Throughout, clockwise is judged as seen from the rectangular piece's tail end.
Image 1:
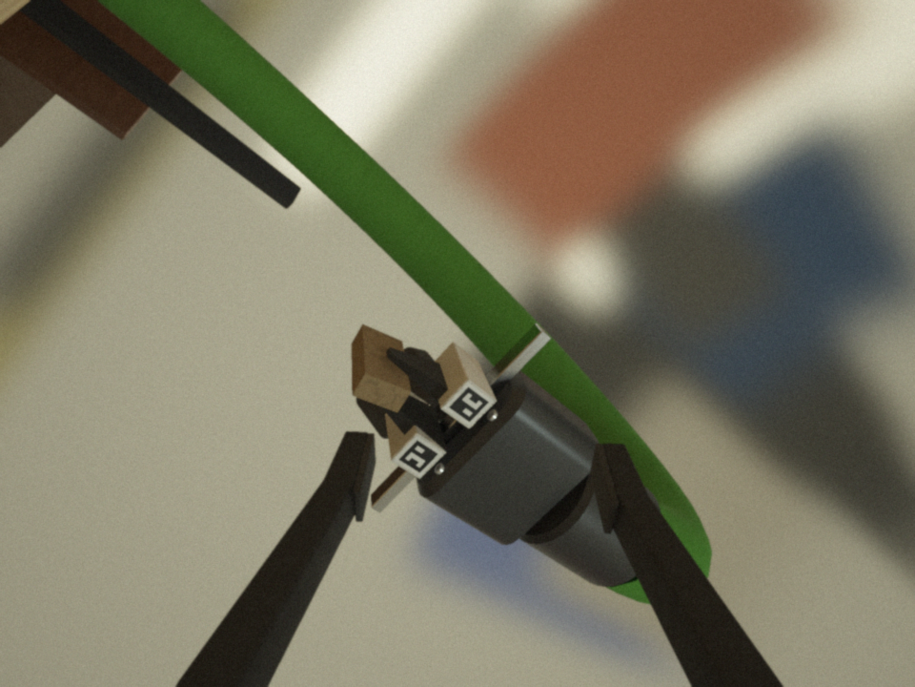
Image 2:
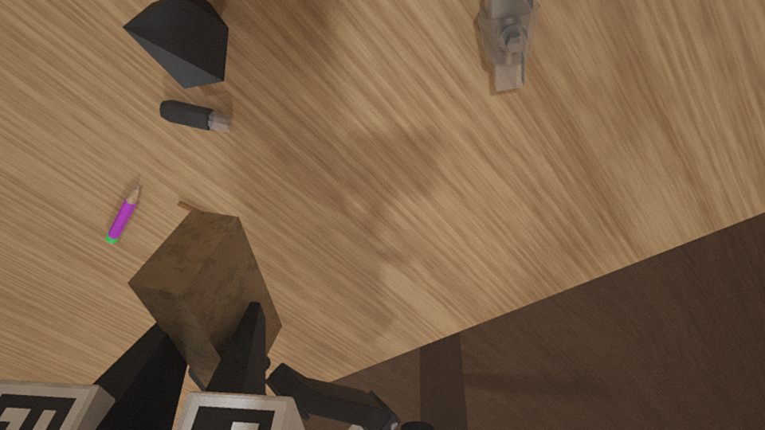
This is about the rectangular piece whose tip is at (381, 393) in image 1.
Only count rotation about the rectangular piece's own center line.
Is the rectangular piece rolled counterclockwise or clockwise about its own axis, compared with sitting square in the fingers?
Clockwise
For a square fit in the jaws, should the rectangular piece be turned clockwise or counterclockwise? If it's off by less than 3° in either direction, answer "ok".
Counterclockwise
